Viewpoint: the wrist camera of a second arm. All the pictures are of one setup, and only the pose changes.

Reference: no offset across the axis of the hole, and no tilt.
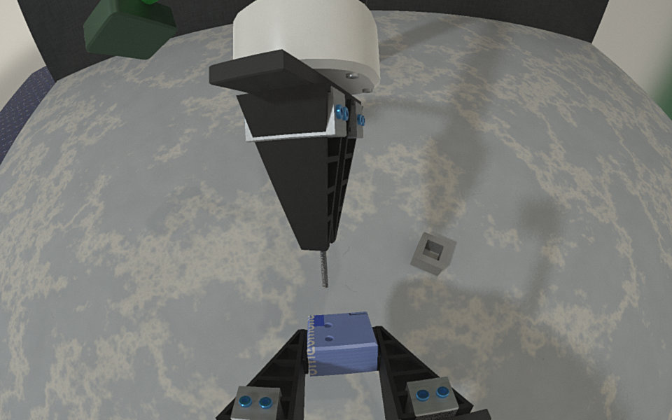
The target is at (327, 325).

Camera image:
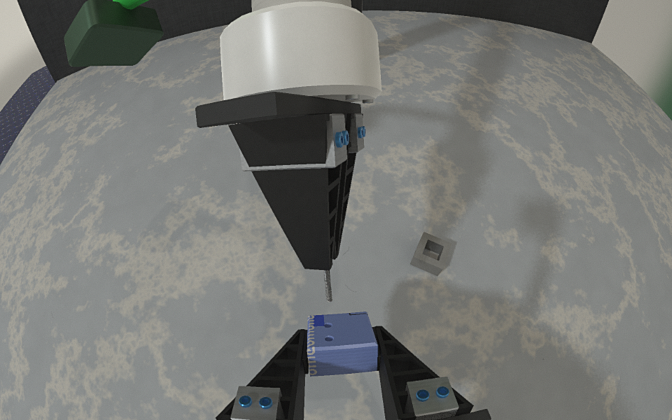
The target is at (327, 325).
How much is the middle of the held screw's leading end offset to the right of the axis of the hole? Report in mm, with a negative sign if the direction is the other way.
1.6
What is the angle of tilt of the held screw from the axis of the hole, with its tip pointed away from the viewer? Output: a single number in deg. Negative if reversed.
4.9
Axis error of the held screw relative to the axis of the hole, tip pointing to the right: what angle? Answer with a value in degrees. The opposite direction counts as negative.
1.8

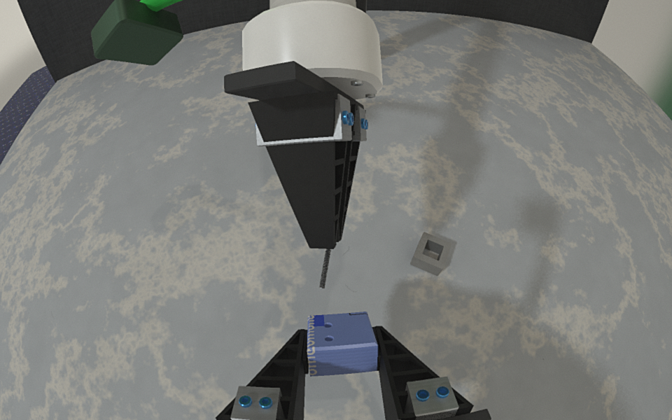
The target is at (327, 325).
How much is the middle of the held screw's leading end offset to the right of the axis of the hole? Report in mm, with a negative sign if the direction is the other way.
-1.7
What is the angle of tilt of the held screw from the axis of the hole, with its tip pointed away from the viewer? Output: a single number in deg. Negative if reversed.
-13.3
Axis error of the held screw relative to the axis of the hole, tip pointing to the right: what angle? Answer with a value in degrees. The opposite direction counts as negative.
-12.9

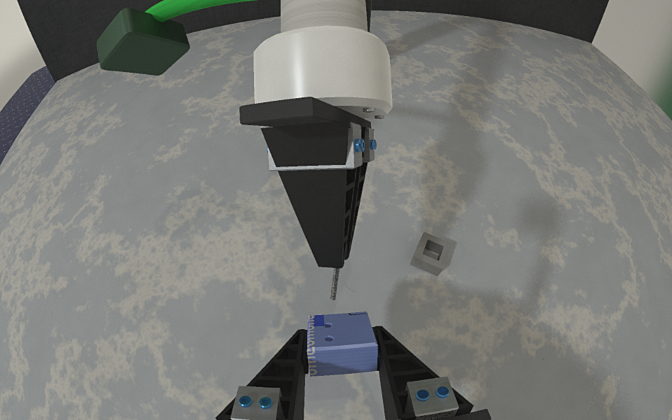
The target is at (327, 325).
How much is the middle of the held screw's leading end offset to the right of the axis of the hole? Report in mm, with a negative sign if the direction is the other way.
3.3
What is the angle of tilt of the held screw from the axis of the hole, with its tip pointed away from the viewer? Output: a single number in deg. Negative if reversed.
2.8
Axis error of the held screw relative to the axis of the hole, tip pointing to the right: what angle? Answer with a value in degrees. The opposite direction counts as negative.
-9.1

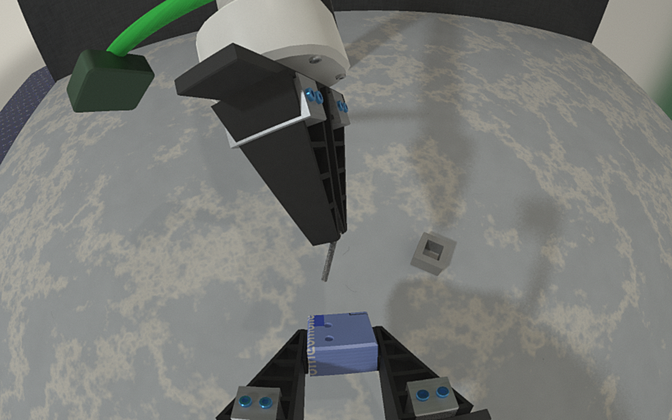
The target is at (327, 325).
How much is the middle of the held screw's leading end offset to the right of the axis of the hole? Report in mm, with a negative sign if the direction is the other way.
-0.4
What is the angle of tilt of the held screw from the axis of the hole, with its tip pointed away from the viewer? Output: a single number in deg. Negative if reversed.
5.4
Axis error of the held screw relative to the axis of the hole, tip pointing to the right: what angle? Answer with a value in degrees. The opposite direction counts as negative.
-15.2
